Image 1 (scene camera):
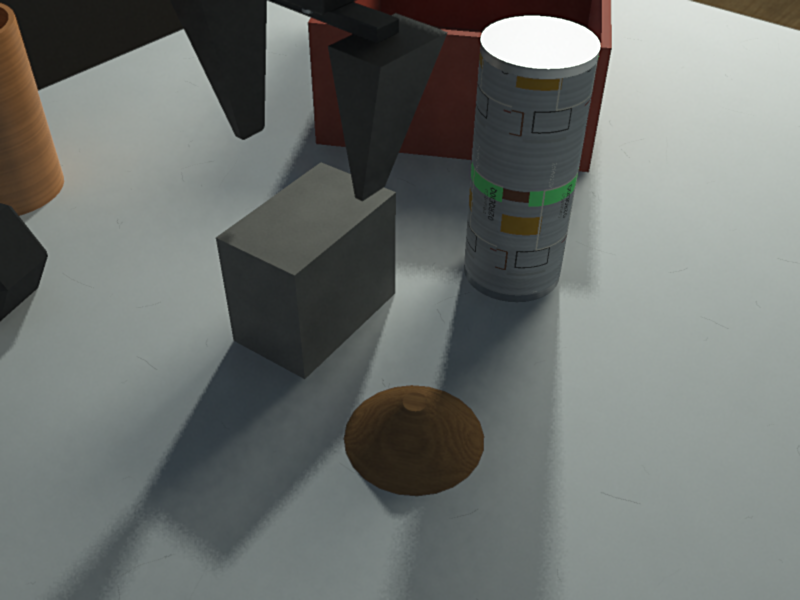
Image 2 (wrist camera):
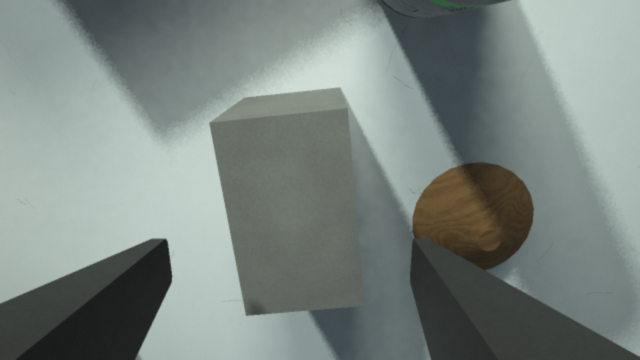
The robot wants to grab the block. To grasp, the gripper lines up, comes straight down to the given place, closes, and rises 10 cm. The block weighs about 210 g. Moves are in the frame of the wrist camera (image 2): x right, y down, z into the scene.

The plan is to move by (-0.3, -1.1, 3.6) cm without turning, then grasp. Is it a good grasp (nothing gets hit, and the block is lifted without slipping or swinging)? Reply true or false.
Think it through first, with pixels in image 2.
Open fingertips: (196, 213) and (383, 213)
Their height above the table: 5.7 cm
Way in: clear.
The fingers overlap it by 0.9 cm from their tips.
Width at the pads: 4.7 cm
Once gripped, the pads press on it about 5° from head-on.
Weight: about 210 g
Center of mass: (297, 190), 0.1 cm horizontally from the middle of where it's gripped
The pads can hold that.
Answer: true
